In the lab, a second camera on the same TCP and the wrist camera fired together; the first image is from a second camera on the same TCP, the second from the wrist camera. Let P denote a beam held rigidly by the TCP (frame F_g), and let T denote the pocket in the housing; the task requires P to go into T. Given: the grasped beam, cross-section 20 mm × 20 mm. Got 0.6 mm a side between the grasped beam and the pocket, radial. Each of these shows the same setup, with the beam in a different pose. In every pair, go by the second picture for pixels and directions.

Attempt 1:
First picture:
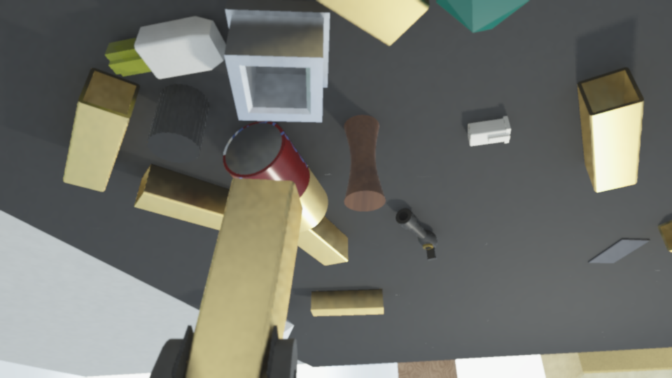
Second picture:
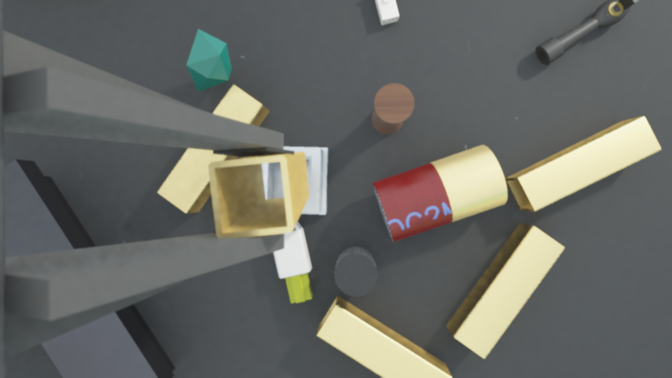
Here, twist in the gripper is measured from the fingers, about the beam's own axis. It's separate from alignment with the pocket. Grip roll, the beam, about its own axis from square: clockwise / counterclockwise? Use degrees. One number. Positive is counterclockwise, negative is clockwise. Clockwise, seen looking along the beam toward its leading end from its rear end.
5
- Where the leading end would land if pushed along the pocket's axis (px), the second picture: (296, 180)

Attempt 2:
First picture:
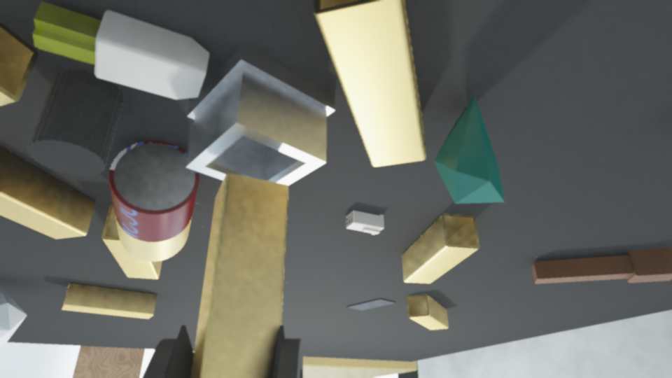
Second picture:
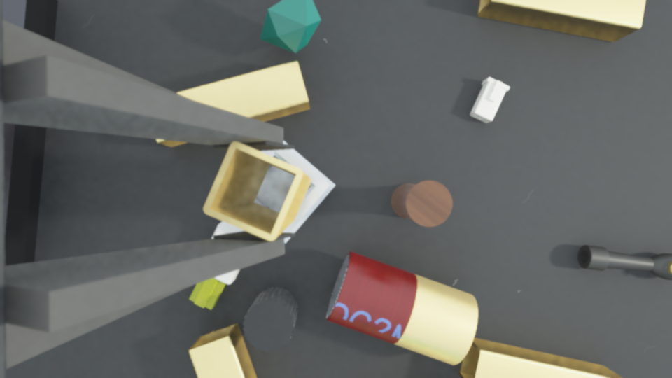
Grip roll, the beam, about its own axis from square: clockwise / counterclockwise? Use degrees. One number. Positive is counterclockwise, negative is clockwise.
-24
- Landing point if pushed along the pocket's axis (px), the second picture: (282, 191)

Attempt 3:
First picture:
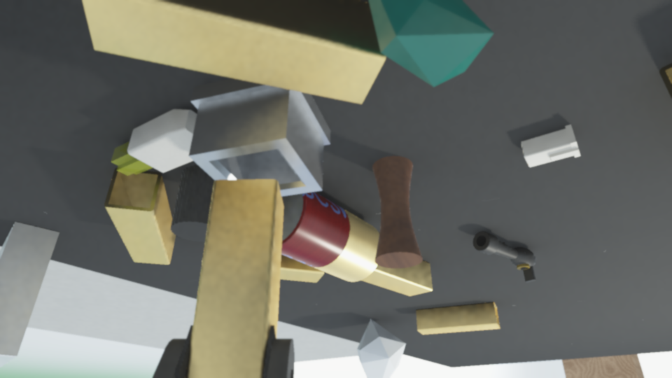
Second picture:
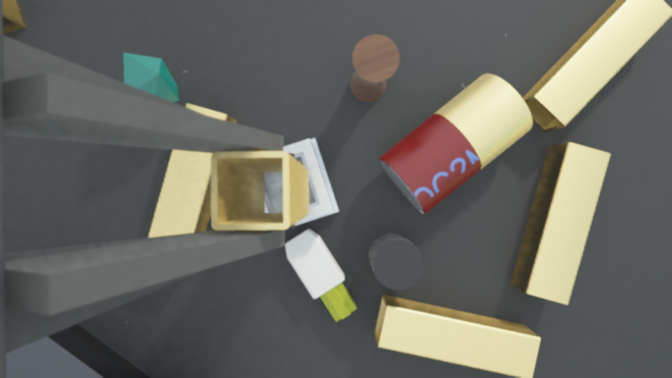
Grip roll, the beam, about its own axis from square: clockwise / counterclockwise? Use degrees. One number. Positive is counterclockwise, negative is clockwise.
0
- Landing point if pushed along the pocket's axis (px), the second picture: (286, 192)

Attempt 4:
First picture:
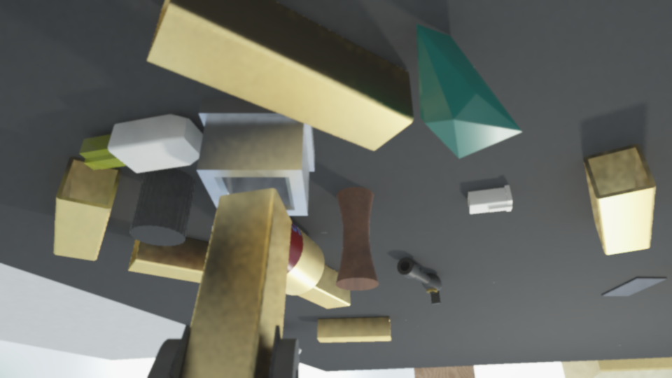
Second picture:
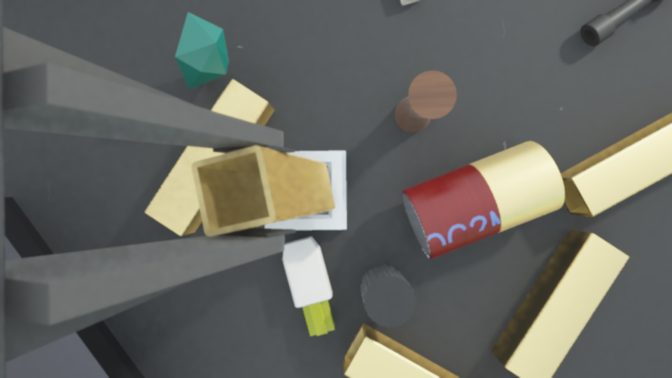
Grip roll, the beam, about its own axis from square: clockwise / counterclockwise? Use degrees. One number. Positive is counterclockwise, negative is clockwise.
12
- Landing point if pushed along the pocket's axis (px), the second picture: (308, 190)
